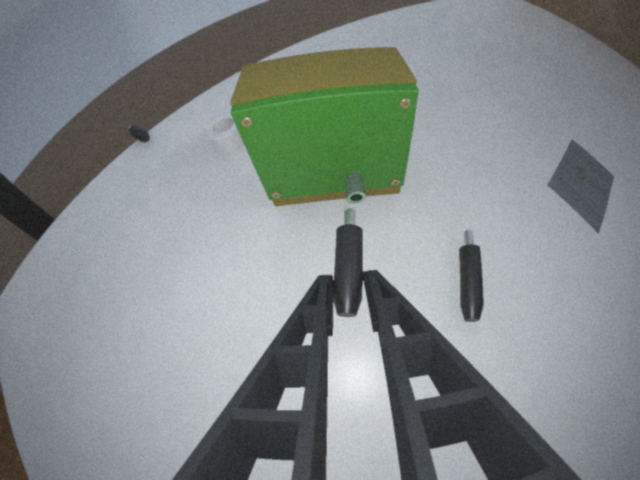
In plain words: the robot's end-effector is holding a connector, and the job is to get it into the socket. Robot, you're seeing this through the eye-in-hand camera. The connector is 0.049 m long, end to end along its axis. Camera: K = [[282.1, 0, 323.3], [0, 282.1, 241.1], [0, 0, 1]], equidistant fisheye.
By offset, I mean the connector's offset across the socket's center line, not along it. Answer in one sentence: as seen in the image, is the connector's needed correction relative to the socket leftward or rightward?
Its needed correction is rightward.
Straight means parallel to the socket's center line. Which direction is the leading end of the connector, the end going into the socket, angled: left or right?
right
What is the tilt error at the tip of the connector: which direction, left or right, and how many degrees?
Right, 7°
